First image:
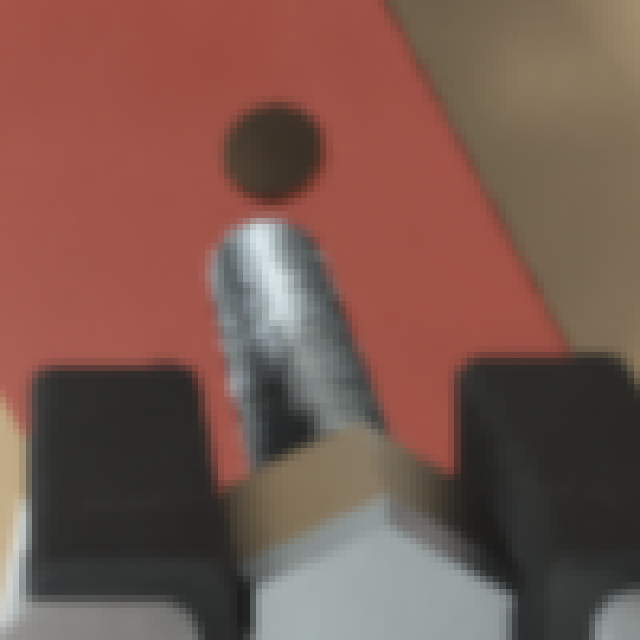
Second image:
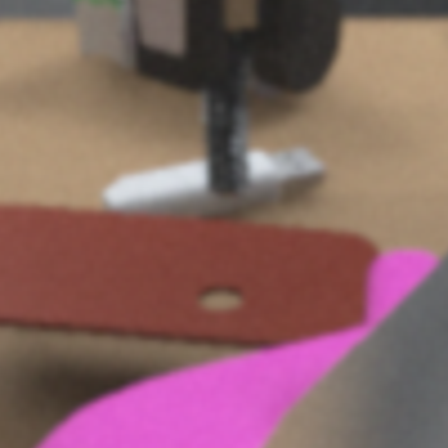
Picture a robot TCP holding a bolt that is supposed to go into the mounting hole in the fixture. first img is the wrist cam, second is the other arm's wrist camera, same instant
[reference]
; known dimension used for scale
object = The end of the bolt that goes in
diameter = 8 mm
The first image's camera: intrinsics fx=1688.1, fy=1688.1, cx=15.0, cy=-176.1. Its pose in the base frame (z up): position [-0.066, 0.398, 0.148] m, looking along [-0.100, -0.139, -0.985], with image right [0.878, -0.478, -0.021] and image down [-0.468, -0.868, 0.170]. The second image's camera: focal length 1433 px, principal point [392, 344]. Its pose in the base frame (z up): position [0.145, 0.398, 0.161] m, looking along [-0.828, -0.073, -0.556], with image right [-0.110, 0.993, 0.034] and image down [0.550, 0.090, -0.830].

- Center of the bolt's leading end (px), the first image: [267, 272]
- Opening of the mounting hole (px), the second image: [220, 297]
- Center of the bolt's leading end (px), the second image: [228, 187]
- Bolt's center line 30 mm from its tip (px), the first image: [345, 542]
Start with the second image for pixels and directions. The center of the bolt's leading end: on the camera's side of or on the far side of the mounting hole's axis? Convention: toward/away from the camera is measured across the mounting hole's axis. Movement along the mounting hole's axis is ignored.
Far side
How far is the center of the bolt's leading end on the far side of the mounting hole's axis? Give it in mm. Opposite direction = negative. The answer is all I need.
2.5
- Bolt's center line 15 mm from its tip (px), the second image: [225, 108]
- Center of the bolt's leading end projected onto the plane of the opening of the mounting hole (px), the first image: [233, 155]
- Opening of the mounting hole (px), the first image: [275, 154]
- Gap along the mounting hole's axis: 21.2 mm
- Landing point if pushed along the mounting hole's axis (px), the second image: [231, 289]
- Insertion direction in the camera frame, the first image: [0.02, -0.17, 0.99]
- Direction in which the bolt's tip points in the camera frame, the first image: [0.02, -0.17, 0.98]
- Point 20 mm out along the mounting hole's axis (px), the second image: [216, 200]
